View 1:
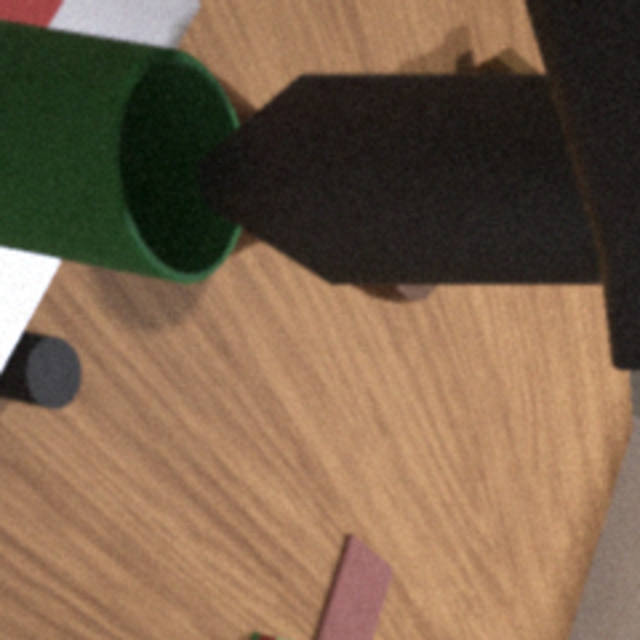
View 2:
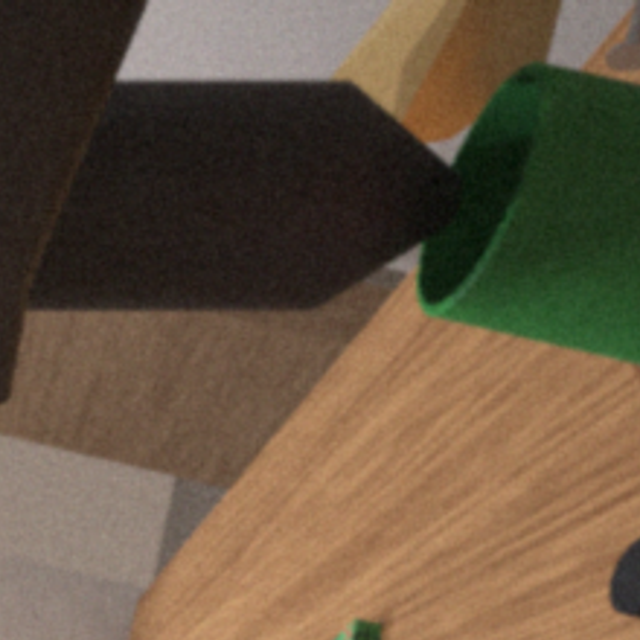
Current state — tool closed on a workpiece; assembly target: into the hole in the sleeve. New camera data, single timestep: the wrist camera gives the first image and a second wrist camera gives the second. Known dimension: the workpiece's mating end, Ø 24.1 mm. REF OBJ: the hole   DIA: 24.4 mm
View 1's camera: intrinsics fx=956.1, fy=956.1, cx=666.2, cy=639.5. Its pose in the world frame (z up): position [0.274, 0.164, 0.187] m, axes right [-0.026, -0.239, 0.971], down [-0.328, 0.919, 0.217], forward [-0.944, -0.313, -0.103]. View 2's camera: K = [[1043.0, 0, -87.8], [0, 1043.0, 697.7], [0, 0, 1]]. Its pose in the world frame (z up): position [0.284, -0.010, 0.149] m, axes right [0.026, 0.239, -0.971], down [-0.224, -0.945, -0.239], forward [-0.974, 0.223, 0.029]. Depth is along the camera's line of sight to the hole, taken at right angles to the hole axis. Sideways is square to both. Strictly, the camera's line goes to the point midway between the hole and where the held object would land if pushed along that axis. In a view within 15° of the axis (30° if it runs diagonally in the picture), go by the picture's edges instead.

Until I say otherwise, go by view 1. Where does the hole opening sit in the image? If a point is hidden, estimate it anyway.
[187, 172]
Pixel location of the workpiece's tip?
[208, 184]
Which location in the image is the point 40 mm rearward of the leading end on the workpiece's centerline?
[524, 184]
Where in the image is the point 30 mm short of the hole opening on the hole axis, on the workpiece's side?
[412, 213]
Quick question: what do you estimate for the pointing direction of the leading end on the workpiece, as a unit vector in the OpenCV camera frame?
[-1.00, 0.00, 0.00]
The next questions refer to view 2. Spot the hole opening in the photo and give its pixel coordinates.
[473, 194]
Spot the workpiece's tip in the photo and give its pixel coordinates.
[449, 200]
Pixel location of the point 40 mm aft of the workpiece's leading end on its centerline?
[104, 200]
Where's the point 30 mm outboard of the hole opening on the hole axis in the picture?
[218, 136]
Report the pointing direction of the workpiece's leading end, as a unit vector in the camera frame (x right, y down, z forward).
[1.00, 0.00, 0.00]
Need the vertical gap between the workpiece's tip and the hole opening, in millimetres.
2.1 mm
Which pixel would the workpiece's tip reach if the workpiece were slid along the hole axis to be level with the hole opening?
[466, 204]
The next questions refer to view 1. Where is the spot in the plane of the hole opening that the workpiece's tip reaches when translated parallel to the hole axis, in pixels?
[193, 181]
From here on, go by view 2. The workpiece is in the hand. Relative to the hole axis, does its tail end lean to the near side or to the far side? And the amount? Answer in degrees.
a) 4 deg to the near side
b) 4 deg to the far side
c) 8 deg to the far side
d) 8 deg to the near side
d
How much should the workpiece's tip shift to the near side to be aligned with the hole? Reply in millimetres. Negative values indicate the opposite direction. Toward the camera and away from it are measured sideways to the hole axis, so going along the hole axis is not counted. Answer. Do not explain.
1.0
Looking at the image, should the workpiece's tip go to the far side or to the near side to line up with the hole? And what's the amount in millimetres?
Near side, 1.0 mm
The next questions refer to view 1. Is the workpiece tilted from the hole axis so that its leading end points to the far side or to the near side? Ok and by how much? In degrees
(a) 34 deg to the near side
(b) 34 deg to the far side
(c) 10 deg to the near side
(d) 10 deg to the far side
c
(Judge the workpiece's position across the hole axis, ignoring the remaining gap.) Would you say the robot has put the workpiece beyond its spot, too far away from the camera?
Yes
